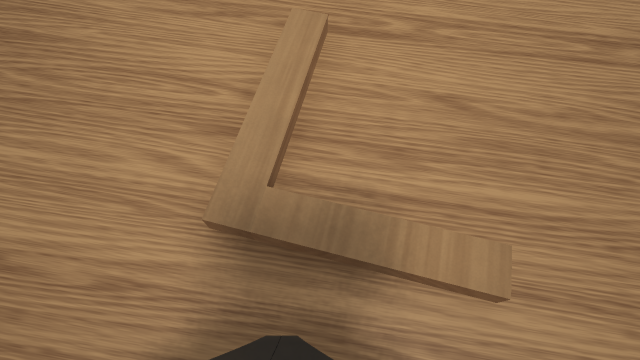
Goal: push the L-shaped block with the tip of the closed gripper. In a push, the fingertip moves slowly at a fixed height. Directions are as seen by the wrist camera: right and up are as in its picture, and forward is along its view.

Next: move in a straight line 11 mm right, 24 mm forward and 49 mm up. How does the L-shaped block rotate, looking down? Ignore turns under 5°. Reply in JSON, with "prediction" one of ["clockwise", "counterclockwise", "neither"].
{"prediction": "neither"}
